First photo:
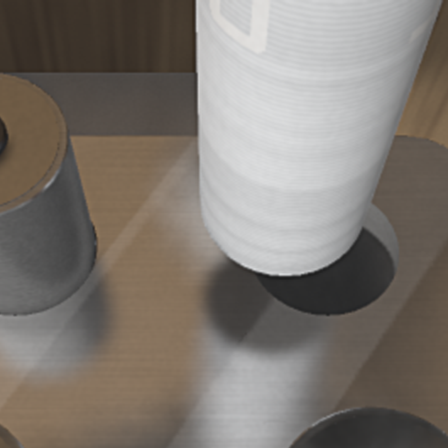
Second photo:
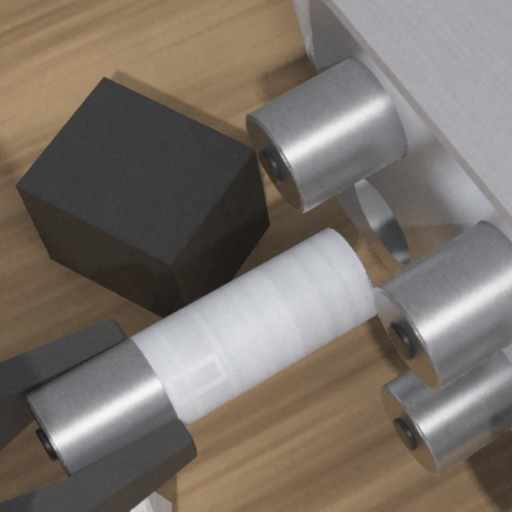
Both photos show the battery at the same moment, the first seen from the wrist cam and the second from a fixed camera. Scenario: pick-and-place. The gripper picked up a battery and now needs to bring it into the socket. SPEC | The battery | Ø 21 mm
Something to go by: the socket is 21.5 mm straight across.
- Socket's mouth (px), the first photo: [323, 248]
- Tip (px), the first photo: [282, 203]
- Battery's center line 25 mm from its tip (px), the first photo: [306, 55]
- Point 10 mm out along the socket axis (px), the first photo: [334, 206]
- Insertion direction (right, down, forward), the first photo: [0.00, 0.35, 0.94]
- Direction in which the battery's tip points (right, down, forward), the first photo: [0.00, 0.31, 0.95]
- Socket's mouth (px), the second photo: [382, 221]
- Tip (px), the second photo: [352, 271]
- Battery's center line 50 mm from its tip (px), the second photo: [141, 391]
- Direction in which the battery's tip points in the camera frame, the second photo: [0.83, -0.47, 0.31]
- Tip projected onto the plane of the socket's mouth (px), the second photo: [400, 242]
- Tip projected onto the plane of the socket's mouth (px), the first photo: [274, 255]
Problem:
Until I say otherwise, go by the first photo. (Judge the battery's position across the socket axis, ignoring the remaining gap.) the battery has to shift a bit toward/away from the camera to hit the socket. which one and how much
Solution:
away, 3 mm
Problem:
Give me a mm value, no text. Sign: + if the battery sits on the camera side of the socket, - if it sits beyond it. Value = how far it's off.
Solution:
3
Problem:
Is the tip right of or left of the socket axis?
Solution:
Left
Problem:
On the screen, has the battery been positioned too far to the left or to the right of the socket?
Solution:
It has been positioned too far to the left.
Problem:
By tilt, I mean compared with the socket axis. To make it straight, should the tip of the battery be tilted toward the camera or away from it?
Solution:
The tip should be tilted 3° toward the camera.
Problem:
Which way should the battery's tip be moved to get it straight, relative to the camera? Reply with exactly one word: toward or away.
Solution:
toward
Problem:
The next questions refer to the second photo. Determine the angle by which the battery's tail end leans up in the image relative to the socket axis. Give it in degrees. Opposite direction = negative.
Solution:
1
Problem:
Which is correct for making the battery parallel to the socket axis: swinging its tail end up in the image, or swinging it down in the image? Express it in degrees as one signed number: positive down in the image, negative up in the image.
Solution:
1
